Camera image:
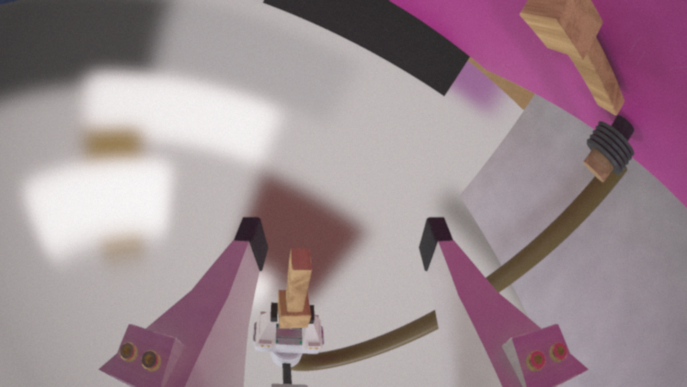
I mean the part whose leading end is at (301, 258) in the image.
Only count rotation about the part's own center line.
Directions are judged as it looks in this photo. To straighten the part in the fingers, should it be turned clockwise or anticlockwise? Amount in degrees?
5° clockwise
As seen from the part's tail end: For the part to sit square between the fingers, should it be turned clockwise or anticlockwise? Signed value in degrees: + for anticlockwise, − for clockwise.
5
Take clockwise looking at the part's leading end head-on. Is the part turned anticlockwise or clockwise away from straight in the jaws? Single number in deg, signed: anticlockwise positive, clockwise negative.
5
